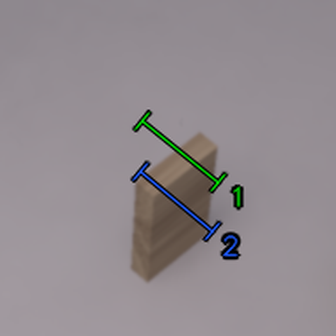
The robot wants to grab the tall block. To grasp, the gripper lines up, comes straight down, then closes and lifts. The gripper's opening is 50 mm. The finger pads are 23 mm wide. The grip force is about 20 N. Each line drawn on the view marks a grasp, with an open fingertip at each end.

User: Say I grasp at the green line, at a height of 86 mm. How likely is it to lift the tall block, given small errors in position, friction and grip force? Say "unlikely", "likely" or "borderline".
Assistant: unlikely
